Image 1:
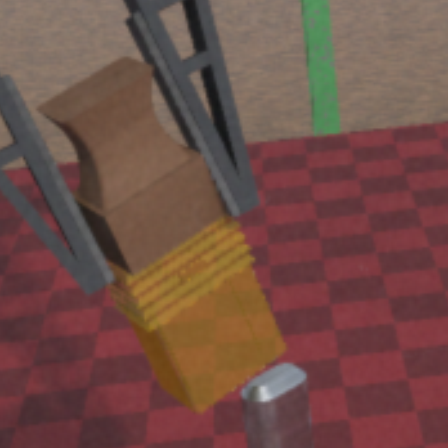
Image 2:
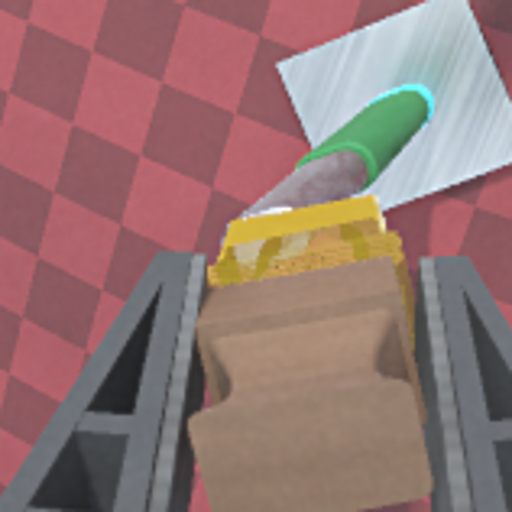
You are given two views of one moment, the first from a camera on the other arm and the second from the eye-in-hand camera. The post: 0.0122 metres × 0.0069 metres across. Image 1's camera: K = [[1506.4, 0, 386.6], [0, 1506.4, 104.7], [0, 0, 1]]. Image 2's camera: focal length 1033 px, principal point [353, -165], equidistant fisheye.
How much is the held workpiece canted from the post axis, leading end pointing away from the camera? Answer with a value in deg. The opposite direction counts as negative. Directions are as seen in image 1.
8
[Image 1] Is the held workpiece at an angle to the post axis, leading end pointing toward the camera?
no
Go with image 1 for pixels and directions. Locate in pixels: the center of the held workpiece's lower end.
[224, 368]
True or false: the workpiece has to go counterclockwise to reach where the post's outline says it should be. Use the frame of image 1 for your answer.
True.
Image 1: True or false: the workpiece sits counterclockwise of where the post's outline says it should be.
False.
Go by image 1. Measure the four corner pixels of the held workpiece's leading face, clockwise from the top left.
[160, 387], [248, 324], [289, 349], [198, 416]
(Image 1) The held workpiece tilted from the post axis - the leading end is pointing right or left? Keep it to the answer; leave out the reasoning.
right
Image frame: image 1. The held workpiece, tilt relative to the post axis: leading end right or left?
right
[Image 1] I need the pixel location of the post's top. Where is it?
[272, 374]
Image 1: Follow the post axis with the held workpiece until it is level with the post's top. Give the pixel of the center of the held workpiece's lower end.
[227, 388]
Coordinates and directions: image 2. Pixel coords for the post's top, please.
[260, 243]
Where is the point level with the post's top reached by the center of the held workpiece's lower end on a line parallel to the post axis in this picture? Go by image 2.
[321, 247]
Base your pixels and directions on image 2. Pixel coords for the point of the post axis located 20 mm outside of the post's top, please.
[198, 298]
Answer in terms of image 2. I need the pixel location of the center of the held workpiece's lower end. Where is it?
[313, 256]
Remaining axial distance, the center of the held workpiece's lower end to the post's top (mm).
3 mm
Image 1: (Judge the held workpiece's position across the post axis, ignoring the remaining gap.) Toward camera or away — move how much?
2 mm away from the camera.
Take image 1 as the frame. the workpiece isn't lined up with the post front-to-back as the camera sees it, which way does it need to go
back, away from the camera
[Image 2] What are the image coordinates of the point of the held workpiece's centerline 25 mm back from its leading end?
[312, 327]
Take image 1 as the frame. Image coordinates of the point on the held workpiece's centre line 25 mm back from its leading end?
[166, 244]
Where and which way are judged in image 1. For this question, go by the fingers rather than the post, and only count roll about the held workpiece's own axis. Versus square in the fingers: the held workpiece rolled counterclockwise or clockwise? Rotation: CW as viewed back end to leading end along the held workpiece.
counterclockwise
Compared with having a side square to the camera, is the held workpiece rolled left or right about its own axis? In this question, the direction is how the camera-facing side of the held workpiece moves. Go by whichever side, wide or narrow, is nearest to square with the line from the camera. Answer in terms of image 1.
right
